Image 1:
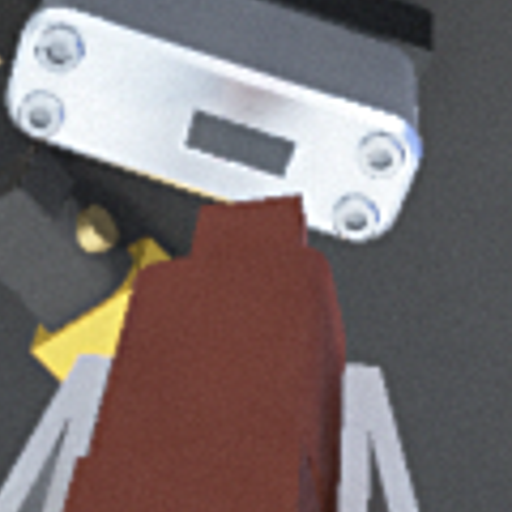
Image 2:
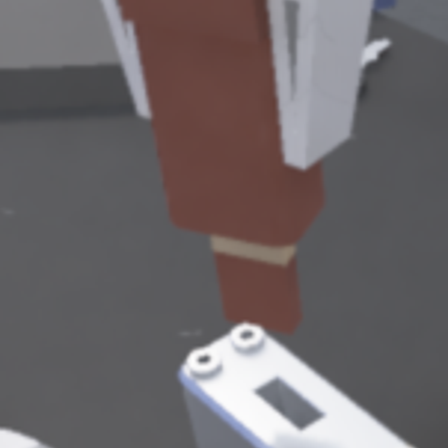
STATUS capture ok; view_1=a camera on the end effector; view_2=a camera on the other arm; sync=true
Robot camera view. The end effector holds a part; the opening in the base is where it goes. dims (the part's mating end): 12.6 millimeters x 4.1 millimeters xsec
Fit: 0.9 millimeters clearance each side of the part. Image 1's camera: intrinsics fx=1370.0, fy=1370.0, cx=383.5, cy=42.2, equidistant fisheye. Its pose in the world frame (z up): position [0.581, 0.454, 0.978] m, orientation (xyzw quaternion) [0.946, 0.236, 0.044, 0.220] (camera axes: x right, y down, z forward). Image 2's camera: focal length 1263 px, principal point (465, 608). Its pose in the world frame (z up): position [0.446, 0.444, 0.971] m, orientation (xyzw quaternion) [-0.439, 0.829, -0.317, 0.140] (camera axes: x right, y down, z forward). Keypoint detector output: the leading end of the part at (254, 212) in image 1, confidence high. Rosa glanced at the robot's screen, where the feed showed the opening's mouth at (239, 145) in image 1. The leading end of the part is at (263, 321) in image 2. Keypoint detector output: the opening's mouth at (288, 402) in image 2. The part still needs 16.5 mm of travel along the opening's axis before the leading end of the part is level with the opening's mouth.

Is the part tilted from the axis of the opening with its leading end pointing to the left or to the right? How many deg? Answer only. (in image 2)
Left, 2 deg
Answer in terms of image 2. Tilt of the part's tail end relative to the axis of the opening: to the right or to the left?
Right
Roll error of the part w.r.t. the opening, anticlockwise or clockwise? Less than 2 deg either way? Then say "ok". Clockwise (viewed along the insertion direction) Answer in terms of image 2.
Anticlockwise
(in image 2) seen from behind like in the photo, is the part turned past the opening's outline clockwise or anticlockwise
anticlockwise
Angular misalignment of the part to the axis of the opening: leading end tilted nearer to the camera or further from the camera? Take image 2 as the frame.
Nearer
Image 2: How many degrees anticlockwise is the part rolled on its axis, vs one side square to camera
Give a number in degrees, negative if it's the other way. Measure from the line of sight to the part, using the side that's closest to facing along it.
-29
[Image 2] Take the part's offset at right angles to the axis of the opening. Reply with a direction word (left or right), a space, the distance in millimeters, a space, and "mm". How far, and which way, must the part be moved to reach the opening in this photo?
right 1.8 mm
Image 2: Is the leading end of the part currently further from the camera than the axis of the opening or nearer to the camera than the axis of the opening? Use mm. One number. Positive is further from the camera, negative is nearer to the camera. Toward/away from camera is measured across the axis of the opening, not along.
+2.9
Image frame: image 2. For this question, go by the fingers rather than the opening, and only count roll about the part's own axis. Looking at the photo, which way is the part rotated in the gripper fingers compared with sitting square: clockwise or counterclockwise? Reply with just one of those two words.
counterclockwise
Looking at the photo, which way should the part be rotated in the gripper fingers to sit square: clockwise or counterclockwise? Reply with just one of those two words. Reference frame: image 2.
clockwise
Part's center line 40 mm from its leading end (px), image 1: (224, 425)
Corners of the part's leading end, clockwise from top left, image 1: (203, 205), (299, 192), (305, 219), (210, 231)
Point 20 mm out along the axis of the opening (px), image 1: (225, 218)
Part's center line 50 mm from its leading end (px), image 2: (223, 29)
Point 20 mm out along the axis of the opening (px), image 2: (273, 314)
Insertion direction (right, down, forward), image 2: [0.01, 0.61, 0.80]
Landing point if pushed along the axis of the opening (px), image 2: (276, 393)
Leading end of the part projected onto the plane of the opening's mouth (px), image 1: (264, 153)
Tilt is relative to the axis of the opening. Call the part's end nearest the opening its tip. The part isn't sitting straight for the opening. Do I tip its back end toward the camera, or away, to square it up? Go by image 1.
Toward
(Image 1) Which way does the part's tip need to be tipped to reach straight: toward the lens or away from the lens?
Away from the lens, by 3°.
